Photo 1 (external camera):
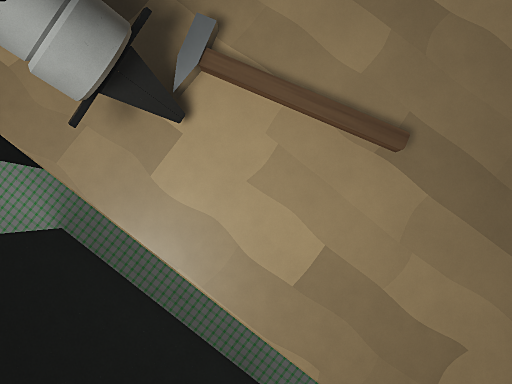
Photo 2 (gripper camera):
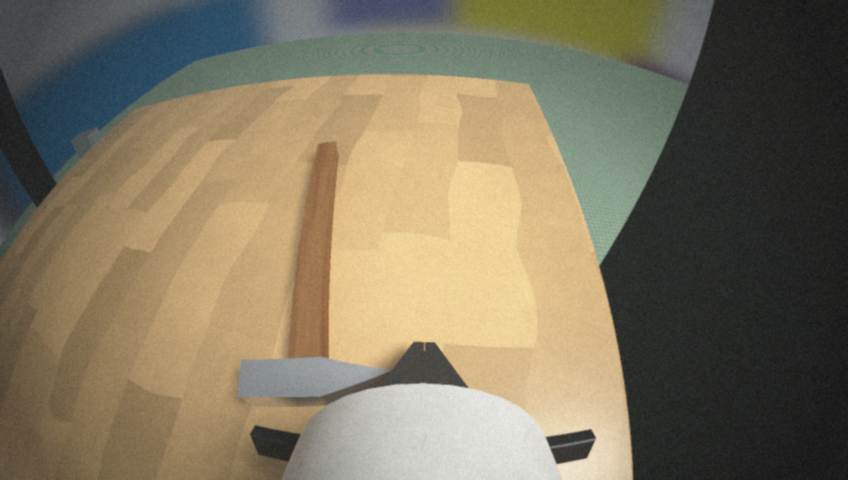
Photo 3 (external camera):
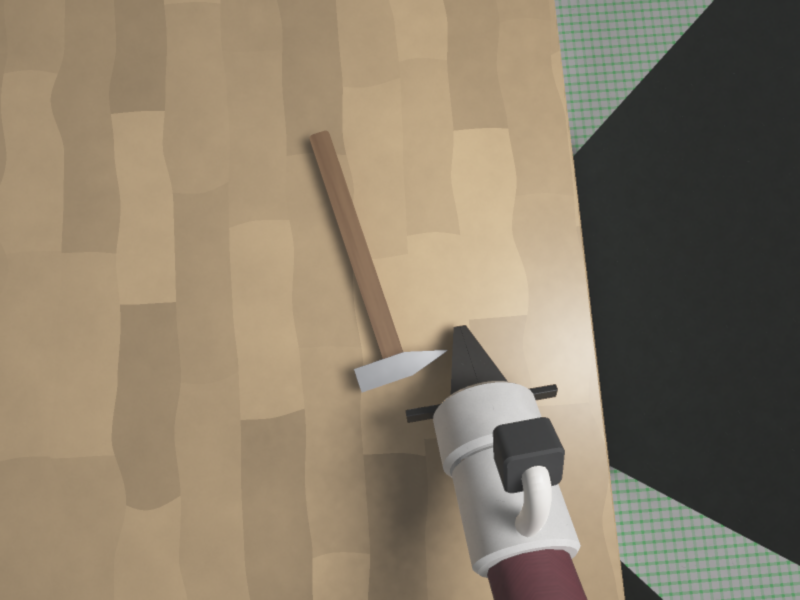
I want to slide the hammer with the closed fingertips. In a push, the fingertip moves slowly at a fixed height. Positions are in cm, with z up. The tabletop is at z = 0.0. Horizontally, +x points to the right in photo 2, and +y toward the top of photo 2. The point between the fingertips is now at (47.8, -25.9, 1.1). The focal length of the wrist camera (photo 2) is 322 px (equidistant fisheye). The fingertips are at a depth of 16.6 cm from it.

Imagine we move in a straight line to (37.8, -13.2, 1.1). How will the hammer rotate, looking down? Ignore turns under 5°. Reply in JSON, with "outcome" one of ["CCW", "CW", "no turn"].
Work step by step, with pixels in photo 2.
The push goes from (424, 345) to (303, 192).
In photo 2, it goes mostly up.
The center of mass is at (303, 353).
The push's line passes right of the center of mass.
Pushing up, right of the center of mass, turns it counterclockwise.
Answer: {"outcome": "CCW"}
